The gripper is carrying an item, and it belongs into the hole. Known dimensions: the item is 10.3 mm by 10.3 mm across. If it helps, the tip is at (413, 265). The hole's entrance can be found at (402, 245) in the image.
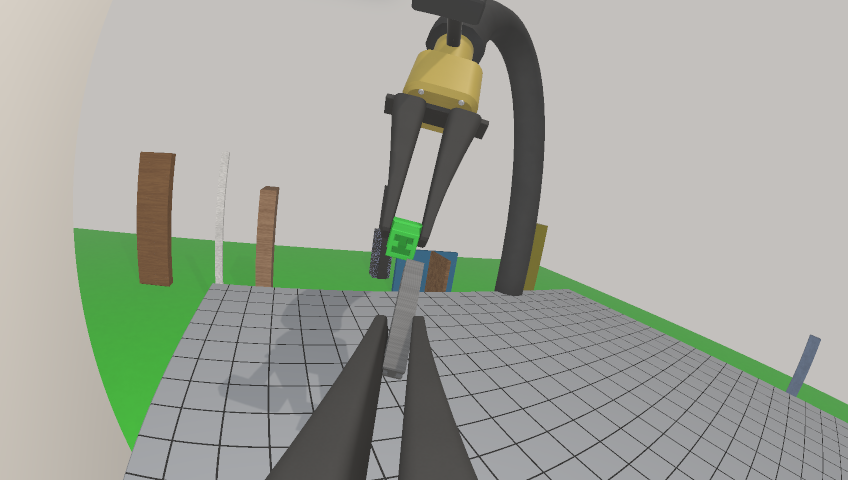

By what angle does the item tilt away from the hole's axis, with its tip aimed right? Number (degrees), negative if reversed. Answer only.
4
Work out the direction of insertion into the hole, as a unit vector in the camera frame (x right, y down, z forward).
[-0.02, -0.23, 0.97]
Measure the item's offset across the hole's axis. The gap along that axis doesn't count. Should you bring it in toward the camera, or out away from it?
In toward the camera
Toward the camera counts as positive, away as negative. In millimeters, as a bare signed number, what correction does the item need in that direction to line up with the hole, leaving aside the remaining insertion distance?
10.2
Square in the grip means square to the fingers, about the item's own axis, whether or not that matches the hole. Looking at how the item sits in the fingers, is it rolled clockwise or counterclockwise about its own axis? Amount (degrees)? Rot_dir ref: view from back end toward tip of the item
Clockwise, 15 degrees
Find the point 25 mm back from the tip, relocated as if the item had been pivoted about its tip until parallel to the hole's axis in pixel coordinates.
(413, 280)
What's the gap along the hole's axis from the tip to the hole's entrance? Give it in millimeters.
Hard to tell when looking along the axis: about 0 to 17 mm. A side view would settle it.
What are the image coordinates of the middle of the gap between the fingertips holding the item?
(400, 326)
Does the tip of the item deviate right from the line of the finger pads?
Yes
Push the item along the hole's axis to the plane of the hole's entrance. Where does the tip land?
(413, 263)
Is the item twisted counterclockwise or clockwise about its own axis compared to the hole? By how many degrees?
Clockwise, 1 degree
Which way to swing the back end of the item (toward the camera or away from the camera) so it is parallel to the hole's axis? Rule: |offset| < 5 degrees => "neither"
Toward
